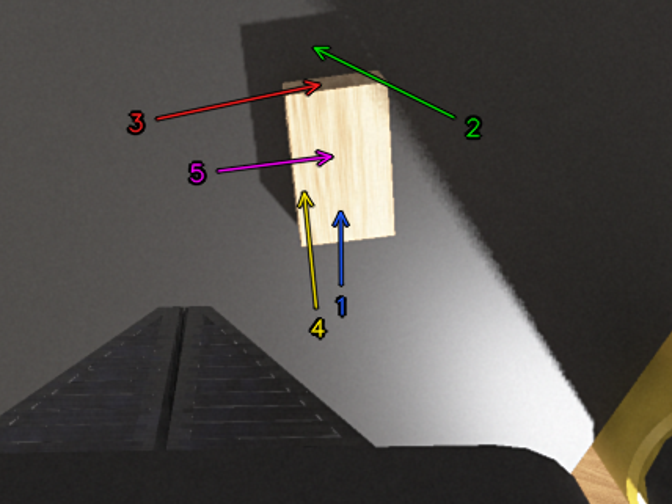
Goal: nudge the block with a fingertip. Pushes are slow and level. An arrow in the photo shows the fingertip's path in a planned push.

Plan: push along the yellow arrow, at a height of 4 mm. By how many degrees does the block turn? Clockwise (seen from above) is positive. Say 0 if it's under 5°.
13
